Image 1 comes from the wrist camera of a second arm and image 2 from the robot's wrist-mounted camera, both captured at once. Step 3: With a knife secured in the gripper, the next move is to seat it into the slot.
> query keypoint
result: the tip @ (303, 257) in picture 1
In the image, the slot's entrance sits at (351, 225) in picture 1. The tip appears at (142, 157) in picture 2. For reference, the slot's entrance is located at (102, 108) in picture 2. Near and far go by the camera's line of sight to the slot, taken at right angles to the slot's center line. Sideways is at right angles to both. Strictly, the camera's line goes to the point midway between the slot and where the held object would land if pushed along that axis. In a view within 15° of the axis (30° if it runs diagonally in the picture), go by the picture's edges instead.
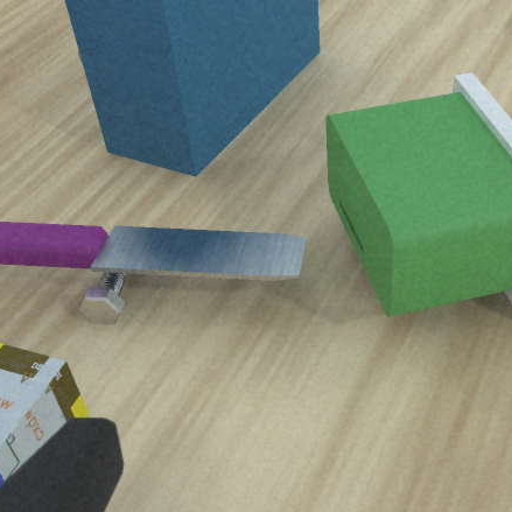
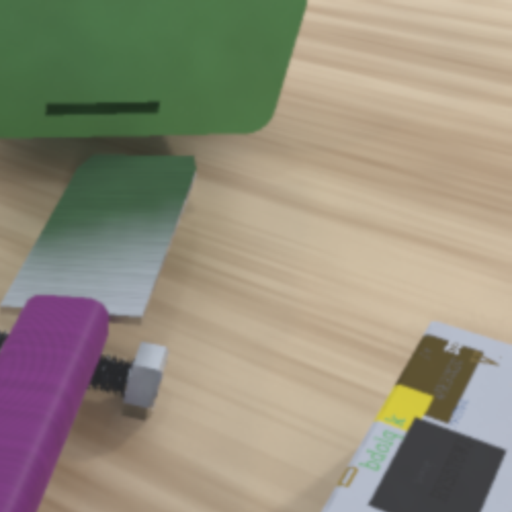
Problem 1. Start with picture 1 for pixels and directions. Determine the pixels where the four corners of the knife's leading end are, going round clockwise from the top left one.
(306, 238), (306, 240), (299, 277), (299, 275)
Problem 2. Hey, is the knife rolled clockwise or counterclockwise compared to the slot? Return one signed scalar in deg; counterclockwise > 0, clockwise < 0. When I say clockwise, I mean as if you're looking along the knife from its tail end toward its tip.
8
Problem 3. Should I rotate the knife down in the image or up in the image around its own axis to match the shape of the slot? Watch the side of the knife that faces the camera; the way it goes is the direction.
down
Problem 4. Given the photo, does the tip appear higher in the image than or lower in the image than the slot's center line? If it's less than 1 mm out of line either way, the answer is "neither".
lower
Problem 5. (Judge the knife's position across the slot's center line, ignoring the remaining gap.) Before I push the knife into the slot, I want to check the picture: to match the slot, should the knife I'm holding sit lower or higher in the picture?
higher
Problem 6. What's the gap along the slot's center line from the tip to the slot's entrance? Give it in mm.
19 mm
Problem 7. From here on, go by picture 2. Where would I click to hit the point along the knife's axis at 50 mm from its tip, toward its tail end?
(91, 266)
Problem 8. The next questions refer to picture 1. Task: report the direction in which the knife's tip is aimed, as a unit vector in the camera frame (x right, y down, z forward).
[1.00, 0.06, -0.06]
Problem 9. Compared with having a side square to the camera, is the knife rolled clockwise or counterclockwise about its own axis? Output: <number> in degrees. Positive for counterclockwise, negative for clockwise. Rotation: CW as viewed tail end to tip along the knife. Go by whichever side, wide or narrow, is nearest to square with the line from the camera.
-33
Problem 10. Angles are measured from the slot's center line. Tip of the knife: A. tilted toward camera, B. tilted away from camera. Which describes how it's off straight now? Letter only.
A
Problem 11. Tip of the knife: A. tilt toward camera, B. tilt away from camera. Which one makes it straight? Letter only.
B
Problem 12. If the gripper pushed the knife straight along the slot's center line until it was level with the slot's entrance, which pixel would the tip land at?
(357, 246)
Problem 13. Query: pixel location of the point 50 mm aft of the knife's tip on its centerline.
(154, 250)
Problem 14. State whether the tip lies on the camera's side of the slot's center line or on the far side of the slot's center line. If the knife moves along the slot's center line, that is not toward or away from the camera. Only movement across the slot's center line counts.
camera's side
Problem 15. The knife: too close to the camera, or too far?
Too close
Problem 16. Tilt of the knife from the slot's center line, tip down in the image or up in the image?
down
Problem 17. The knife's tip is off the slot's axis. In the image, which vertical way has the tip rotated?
Down
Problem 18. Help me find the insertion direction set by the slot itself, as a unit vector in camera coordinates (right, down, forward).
[0.96, -0.22, 0.17]
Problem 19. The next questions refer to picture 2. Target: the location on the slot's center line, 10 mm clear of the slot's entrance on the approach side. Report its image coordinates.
(107, 126)
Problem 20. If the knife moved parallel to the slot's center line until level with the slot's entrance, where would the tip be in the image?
(129, 121)
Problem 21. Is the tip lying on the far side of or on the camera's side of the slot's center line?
far side
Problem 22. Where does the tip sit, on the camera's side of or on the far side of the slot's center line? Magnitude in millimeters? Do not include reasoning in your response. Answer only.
far side, 6 mm
